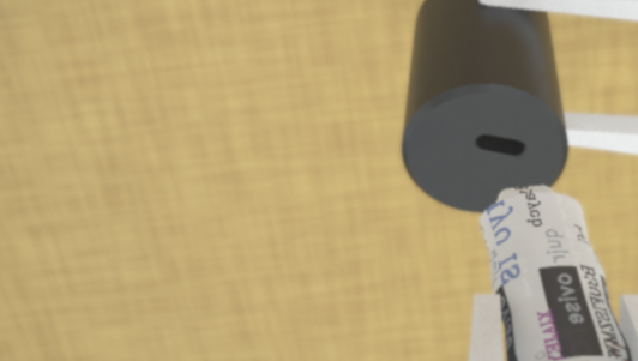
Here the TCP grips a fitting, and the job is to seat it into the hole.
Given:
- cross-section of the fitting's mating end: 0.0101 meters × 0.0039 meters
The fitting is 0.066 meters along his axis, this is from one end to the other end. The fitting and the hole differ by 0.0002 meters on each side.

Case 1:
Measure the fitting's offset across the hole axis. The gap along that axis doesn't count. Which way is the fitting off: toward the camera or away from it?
Toward the camera, 14 mm.

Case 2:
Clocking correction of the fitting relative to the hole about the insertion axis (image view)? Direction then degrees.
CW 15 deg

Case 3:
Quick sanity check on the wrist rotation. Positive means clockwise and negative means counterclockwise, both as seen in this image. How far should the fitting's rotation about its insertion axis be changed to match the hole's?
15°

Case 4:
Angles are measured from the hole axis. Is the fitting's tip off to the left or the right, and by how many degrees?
The left, 7°

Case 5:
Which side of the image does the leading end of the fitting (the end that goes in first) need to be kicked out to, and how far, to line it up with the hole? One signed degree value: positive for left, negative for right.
-7°

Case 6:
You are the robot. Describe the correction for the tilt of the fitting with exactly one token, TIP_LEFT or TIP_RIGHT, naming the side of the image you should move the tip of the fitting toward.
TIP_RIGHT

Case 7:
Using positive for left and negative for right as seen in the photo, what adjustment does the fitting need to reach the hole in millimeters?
+4 mm

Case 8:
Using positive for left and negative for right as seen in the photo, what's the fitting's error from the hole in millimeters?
-4 mm

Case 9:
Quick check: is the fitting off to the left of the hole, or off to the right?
It's off to the right.

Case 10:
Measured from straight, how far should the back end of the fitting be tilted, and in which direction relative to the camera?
2°, toward the camera
